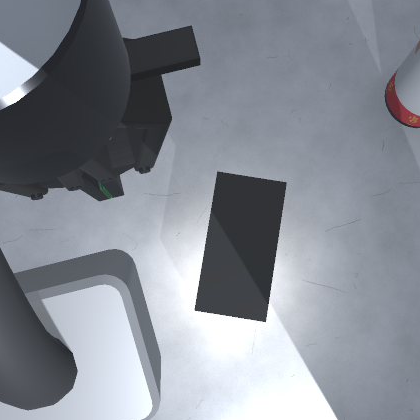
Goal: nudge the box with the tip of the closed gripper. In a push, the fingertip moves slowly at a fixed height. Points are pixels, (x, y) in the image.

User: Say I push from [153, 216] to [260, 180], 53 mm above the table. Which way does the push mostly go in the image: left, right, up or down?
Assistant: right

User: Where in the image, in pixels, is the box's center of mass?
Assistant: [238, 251]

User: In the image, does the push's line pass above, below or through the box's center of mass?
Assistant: Above it

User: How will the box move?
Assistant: It slides, and turns clockwise by about 40° (seen from above).
